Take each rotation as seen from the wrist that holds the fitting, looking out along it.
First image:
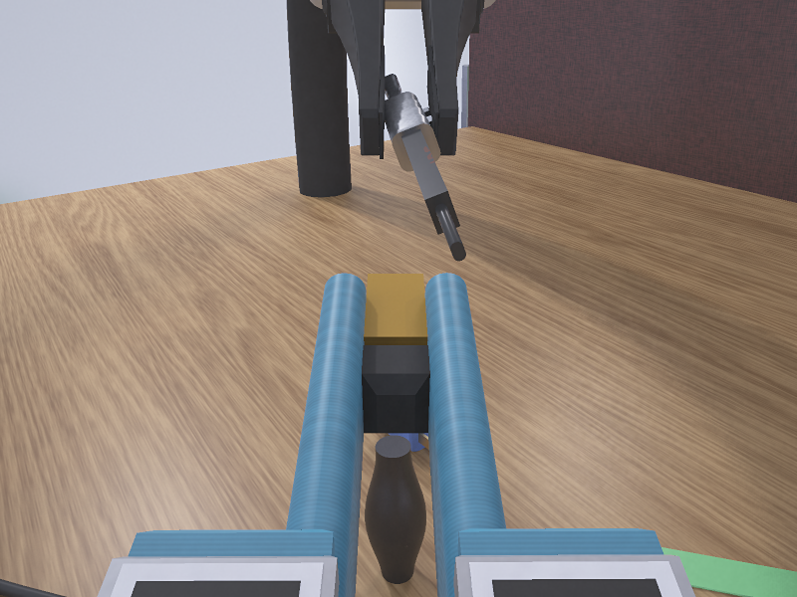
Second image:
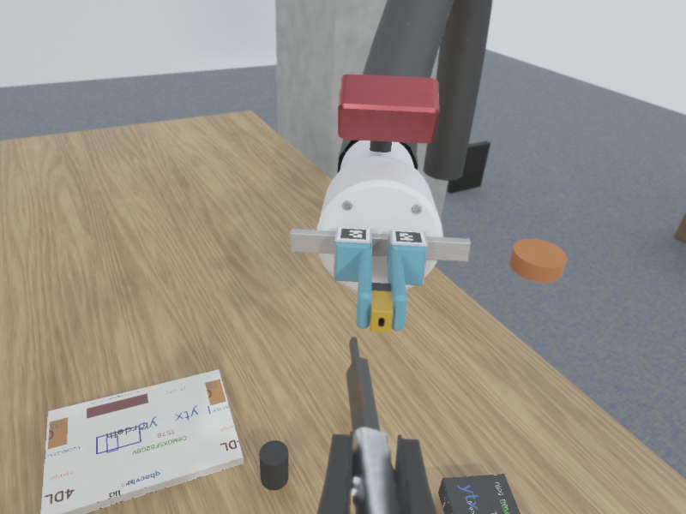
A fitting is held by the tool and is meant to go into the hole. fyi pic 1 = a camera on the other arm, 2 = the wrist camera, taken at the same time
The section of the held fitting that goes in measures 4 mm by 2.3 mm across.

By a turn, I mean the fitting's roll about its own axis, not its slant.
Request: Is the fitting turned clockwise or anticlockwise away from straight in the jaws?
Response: Clockwise
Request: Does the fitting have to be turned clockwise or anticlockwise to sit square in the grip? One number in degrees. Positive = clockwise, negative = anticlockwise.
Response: -20
